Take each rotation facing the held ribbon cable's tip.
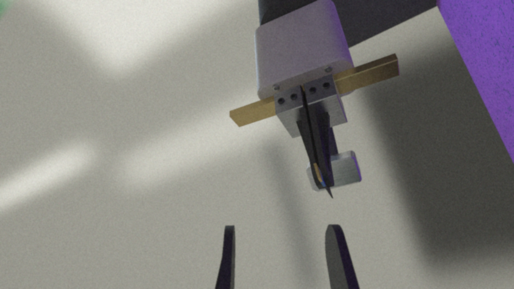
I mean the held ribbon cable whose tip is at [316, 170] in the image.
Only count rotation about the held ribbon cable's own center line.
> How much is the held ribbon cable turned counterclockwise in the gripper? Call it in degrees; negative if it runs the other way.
7
